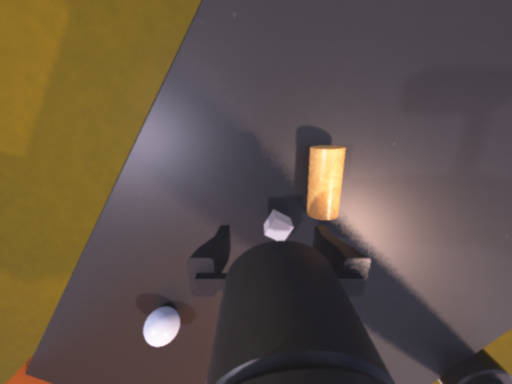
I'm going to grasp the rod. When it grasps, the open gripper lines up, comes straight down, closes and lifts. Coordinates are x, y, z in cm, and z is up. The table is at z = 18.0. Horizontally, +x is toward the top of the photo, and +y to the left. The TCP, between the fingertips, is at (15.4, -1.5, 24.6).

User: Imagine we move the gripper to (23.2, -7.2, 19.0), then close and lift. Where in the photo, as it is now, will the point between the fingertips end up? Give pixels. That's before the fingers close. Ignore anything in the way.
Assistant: (326, 137)

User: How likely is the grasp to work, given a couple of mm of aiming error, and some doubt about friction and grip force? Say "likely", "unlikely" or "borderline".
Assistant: borderline
